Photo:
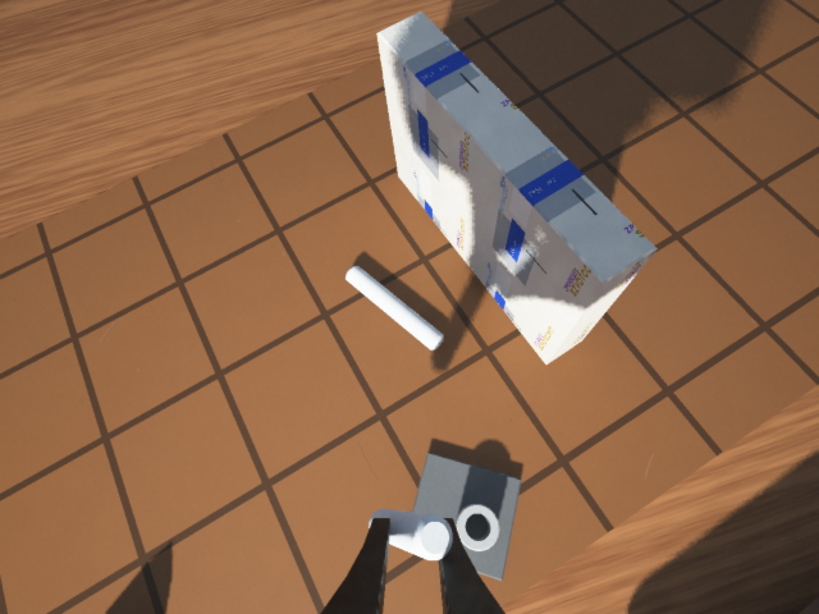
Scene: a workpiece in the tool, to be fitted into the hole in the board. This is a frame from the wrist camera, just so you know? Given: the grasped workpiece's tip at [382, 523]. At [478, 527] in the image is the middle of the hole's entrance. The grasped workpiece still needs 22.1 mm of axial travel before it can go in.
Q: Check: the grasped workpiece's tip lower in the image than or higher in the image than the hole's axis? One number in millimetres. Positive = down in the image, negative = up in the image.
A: -2
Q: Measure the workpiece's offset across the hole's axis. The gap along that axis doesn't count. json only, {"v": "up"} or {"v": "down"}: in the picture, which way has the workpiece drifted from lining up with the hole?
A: {"v": "up"}
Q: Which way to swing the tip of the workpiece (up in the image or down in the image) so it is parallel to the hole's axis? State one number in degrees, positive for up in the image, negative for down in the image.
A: -1
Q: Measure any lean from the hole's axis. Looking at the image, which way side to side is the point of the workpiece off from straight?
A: Left
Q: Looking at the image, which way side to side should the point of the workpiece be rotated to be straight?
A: Right
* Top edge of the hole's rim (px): [477, 513]
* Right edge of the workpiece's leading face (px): [391, 523]
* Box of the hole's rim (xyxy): [465, 513, 490, 541]
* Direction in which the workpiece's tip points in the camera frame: [-0.26, 0.37, 0.89]
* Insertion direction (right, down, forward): [0.07, 0.39, 0.92]
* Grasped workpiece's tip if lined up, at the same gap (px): [482, 530]
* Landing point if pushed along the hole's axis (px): [391, 521]
